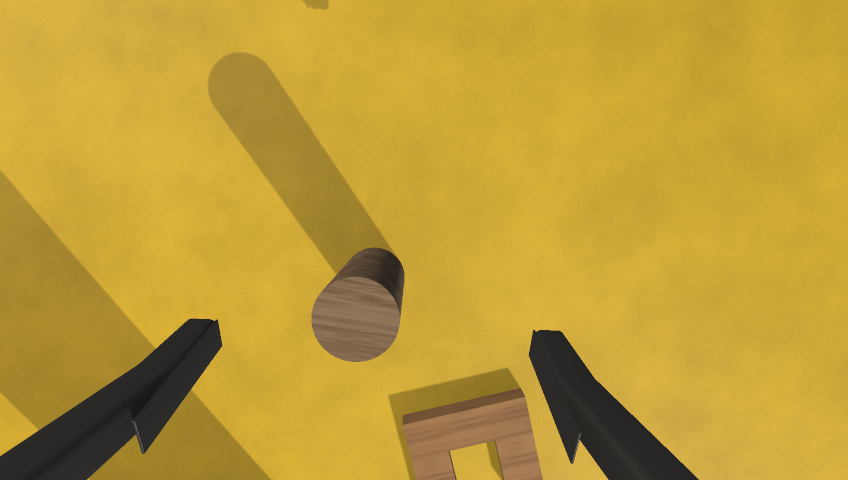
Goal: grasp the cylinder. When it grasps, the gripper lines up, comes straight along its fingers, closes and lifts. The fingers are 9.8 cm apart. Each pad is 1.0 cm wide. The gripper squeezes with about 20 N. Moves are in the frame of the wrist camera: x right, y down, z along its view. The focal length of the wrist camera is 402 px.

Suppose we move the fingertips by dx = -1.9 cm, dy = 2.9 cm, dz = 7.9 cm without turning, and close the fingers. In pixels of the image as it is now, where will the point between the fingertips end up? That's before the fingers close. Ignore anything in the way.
(357, 355)

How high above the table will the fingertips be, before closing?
3.0 cm

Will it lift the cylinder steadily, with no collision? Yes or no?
No
